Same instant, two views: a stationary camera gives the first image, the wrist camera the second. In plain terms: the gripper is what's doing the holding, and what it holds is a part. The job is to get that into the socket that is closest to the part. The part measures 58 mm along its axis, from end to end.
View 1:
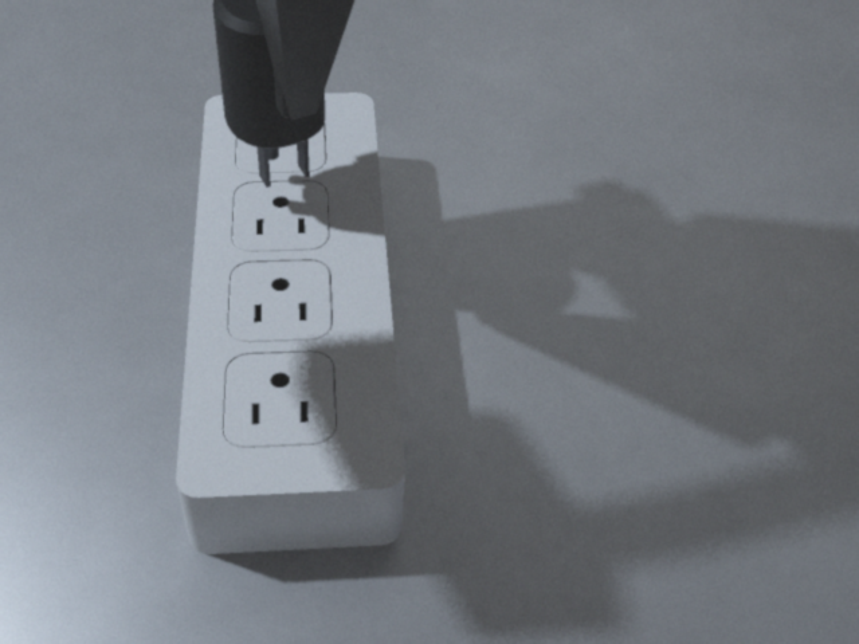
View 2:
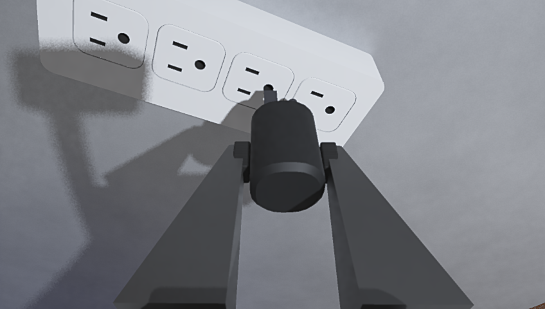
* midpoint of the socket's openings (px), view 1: (280, 214)
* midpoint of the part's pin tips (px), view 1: (278, 167)
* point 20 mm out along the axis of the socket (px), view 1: (277, 165)
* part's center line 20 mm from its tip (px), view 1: (274, 114)
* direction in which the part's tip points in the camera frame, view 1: [-0.04, 0.69, 0.72]
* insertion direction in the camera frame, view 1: [-0.04, 0.66, 0.75]
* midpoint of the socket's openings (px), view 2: (257, 84)
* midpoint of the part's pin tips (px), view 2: (280, 101)
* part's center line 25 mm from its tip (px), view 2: (283, 135)
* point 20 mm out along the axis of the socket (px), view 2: (256, 108)
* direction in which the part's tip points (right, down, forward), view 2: [-0.03, -0.70, 0.71]
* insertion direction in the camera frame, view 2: [0.00, -0.69, 0.73]
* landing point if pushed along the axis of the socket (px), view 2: (280, 92)
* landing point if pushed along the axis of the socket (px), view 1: (280, 188)
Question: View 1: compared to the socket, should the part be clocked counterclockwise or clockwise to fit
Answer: clockwise
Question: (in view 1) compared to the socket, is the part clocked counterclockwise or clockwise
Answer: counterclockwise
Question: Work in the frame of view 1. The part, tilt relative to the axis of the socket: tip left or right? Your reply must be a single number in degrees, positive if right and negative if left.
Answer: -0.2
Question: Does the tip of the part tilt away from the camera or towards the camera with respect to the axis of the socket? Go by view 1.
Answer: towards
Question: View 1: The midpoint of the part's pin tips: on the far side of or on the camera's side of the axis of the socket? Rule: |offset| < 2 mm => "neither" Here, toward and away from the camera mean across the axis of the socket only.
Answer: far side
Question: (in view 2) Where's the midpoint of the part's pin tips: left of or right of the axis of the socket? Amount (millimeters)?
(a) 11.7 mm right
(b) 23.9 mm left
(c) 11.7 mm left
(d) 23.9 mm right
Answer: a
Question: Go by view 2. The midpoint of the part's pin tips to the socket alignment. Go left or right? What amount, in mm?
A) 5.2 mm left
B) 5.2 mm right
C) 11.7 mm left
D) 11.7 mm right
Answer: C
